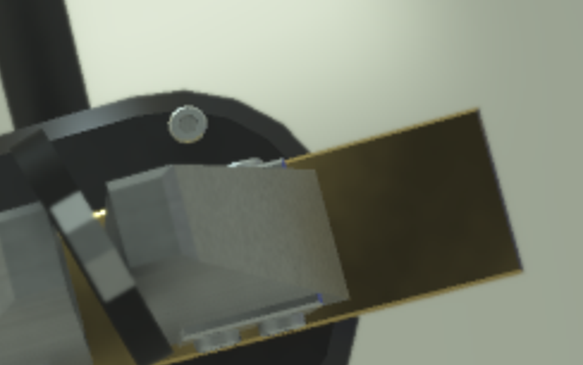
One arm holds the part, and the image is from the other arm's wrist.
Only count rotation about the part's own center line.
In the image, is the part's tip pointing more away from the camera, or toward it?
Toward
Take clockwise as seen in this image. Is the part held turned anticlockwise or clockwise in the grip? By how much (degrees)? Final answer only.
Anticlockwise, 15°
